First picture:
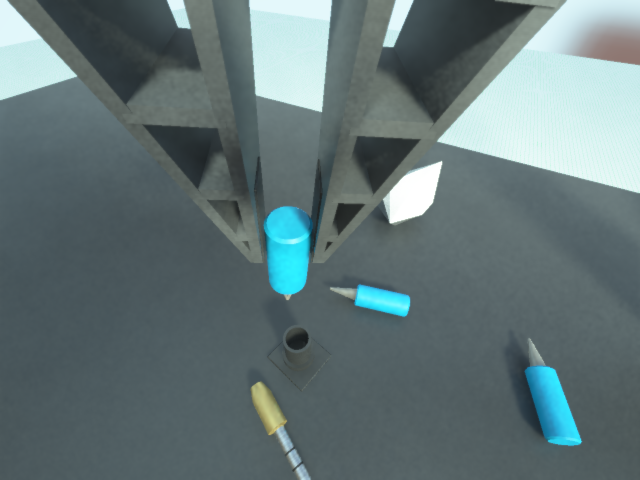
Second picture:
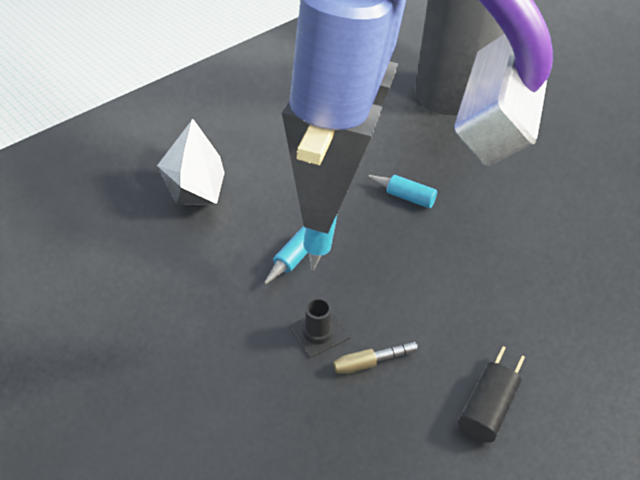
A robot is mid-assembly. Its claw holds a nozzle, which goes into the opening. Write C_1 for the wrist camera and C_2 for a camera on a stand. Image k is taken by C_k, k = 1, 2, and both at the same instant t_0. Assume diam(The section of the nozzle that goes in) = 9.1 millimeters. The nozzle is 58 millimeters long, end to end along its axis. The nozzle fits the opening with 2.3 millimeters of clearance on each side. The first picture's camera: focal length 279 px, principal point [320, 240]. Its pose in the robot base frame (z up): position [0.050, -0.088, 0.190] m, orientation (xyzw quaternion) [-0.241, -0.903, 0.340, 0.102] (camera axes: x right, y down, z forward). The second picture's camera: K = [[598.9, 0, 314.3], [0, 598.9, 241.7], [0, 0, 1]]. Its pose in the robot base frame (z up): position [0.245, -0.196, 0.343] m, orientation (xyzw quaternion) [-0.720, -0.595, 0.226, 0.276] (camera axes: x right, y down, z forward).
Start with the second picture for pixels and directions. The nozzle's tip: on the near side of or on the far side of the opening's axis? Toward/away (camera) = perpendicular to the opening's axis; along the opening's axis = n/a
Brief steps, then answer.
The second picture: tip at [312, 269], opening at [318, 308]
The first picture: tip at [287, 298], opening at [297, 338]
Let g be the gap along the axis, d the offset away from the second picture's camera, and s the offset to the right in the second picture
s ≈ -3.8 mm
In the second picture it looks 22.3 mm out along the axis: 0.58 g + 0.81 d + 0.01 s = 22.3
In the first picture it looks -2.7 mm across the axis (right is positive): 0.98 d + 0.18 s = -2.7
Solving: g = 41.4 mm, d = -2.1 mm
So: near side
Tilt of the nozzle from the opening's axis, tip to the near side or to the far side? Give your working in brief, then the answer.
If it were straight, the nozzle would be seen about 39° from end-on
It's seen about 42° from end-on
Its top leans 42 - 39 = 3° to the far side, so its tip points to the near side
So: near side
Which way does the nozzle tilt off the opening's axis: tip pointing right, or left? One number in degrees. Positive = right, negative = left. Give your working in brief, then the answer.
Tip at [312, 269]
30 mm back along its center line: [318, 233]
If it were straight, that would be at [312, 235]
The difference has a component of 6.1 px right
At about 1.82 px/mm, that's 6.1 / 1.82 = 3.4 mm
Its top leans asin(3.4 / 30) = 7° that way, so its tip points left
So: -7
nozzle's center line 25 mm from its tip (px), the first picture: [287, 272]
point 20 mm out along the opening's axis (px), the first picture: [295, 323]
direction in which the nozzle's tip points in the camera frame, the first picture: [-0.10, 0.59, 0.80]
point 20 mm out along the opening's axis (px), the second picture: [318, 289]
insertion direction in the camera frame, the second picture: [0.00, 0.67, 0.75]
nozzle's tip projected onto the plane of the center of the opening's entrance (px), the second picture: [312, 310]
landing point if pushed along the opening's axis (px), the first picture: [292, 333]
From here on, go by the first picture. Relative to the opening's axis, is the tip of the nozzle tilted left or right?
left
